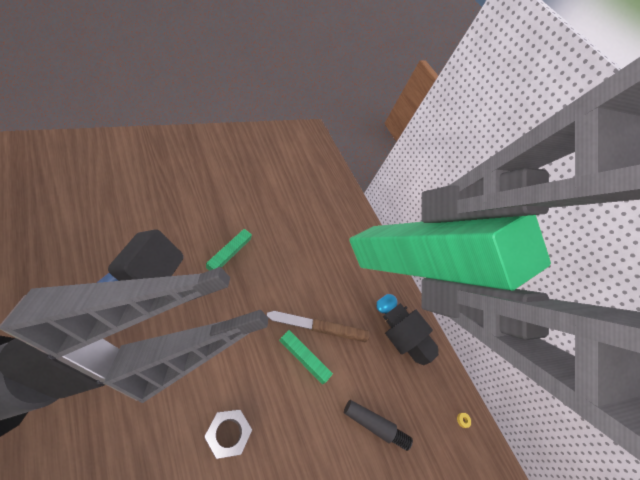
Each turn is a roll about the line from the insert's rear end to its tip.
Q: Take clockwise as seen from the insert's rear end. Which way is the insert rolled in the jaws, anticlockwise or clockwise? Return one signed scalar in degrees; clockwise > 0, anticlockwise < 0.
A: -24.3
